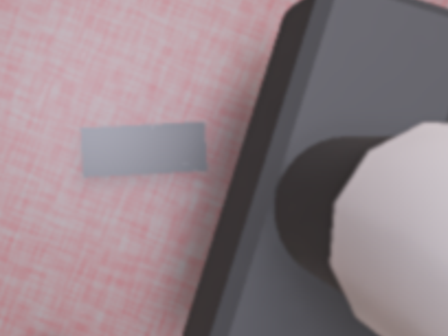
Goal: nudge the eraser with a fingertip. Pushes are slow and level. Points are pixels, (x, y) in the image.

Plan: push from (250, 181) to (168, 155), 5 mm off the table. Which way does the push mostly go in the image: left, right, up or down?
left

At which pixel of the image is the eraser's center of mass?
(142, 149)

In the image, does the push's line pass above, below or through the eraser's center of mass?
Through it

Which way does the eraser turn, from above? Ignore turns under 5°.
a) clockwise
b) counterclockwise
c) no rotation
c
